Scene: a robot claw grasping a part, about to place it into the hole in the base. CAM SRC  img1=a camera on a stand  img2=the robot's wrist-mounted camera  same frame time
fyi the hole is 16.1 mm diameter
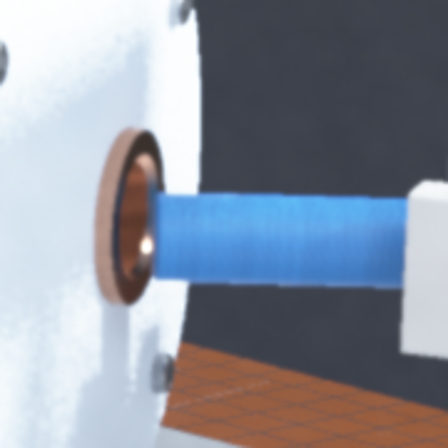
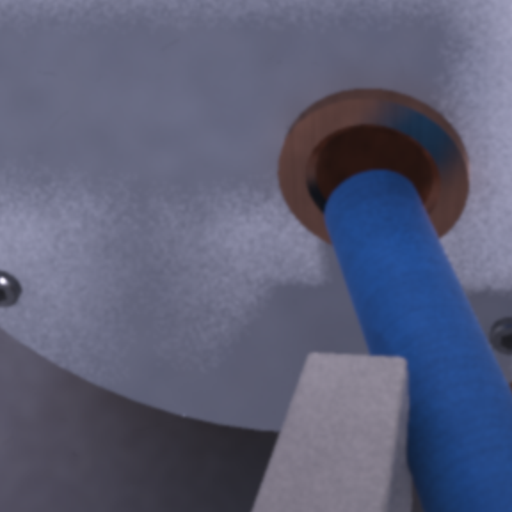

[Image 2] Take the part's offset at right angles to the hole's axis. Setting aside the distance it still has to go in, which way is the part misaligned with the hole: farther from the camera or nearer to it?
Farther
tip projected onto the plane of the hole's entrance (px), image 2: [372, 197]
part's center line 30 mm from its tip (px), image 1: [357, 242]
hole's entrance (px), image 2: [372, 182]
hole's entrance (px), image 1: [139, 217]
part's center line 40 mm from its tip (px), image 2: [460, 428]
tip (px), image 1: [153, 236]
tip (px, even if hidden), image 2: [370, 207]
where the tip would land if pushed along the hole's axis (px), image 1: [138, 235]
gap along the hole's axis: 2.2 mm
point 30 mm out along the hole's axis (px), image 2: [339, 336]
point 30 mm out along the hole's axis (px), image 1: [338, 238]
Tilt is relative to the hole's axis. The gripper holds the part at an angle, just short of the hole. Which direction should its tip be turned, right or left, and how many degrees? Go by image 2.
Right, 20.5 degrees
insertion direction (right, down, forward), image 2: [0.10, -0.60, 0.79]
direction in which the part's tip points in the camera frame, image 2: [-0.26, -0.59, 0.77]
